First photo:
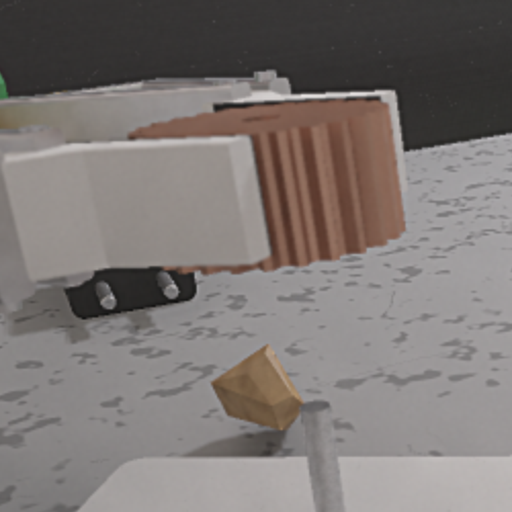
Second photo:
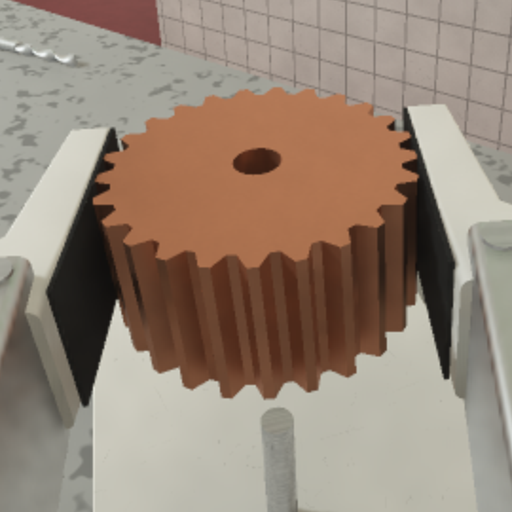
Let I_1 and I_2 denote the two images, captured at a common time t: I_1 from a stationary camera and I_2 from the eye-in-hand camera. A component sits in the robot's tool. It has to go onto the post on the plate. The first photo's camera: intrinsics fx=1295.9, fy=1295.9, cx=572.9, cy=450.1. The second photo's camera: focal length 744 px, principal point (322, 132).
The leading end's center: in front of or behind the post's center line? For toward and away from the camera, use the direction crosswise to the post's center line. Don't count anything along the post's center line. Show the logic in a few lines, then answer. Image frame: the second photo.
The second photo: leading end at (271, 280), post at (277, 420)
The first photo: leading end at (281, 242), post at (314, 406)
Let g be the gap along the axis, d the offset away from the second photo's camera, and s the offset to the right in the second photo
s ≈ 0.4 mm
In the second photo it looks 20.1 mm out along the axis: 0.66 g + 0.75 d = 20.1
In the first photo it looks 30.0 mm out along the axis: 0.93 g - 0.18 d - 0.33 s = 30.0
Solving: g = 32.1 mm, d = -1.5 mm
So: In front
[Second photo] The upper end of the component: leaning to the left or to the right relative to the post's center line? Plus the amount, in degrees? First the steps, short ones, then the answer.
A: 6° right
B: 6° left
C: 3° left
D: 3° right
Leading end at (271, 280)
20 mm back along its center line: (258, 173)
If it were straight, that would be at (264, 169)
The difference has a component of 6.1 px to the left
At about 7.09 px/mm, that's 6.1 / 7.09 = 0.9 mm
Its upper end leans asin(0.9 / 20) = 3° that way, so its leading end points to the right
So: C
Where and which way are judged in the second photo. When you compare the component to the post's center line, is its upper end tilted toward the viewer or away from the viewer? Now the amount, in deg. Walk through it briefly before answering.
Leading end at (271, 280)
20 mm back along its center line: (258, 173)
If it were straight, that would be at (264, 169)
The difference has a component of 3.3 px toward the viewer
At about 3.59 px/mm, that's 3.3 / 3.59 = 0.9 mm
Its upper end leans asin(0.9 / 20) = 3° that way, so its leading end points away from the viewer
So: 3° toward
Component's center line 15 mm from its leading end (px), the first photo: (267, 158)
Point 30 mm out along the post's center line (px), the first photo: (292, 254)
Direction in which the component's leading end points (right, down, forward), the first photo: [0.08, 0.92, 0.37]
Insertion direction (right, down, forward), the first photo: [0.05, 0.91, 0.42]
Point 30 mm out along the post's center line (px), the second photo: (268, 285)
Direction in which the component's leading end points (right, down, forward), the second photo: [0.05, 0.86, 0.51]
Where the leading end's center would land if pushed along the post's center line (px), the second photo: (279, 427)
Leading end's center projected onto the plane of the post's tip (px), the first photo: (306, 406)
